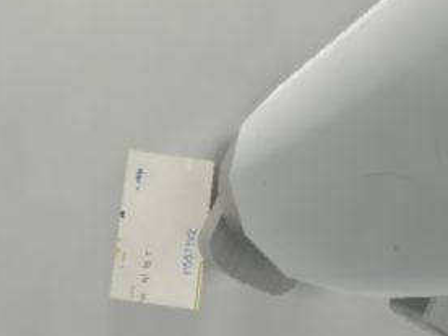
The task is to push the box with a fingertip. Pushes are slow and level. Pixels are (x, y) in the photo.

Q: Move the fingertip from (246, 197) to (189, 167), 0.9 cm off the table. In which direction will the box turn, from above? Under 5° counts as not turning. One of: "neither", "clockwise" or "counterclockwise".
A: counterclockwise
